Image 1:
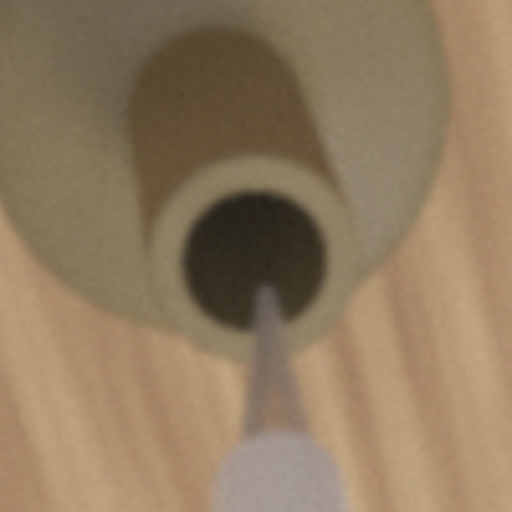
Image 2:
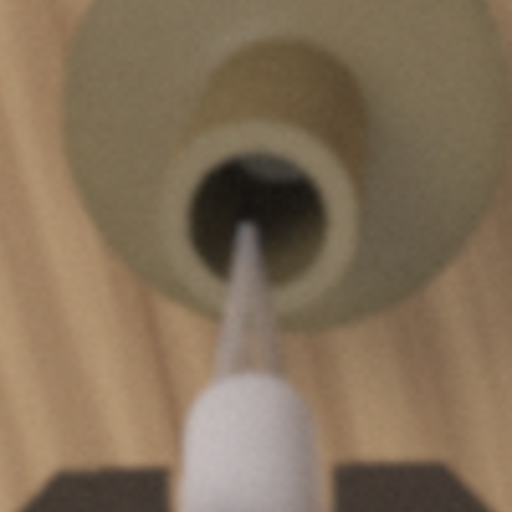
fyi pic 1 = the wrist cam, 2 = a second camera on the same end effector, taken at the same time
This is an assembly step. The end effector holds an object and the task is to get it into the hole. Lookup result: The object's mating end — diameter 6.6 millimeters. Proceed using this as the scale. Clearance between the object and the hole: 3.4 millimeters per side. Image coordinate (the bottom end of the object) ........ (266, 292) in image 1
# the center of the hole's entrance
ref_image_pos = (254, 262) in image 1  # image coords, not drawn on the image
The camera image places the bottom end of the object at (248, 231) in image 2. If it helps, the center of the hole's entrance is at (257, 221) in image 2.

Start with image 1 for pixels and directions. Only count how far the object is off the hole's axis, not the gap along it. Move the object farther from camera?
No
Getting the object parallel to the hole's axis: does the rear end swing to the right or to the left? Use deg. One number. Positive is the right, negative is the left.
3
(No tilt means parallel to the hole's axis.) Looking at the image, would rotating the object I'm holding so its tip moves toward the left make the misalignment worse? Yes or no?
No
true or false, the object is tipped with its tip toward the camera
false
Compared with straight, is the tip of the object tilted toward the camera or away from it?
The tip is tilted 4° away from the camera.
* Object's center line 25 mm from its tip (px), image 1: (272, 379)
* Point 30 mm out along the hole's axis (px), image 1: (285, 378)
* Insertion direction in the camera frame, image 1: [-0.12, -0.49, 0.86]
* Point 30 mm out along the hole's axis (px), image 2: (236, 305)
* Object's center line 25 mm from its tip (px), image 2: (249, 318)
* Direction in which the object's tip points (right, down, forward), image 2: [0.01, -0.18, 0.98]
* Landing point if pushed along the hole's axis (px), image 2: (252, 214)
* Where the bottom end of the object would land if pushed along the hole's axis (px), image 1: (260, 268)
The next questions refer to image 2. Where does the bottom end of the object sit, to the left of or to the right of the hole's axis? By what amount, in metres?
0.0005 m left
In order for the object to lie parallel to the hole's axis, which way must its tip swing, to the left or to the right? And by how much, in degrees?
4° right
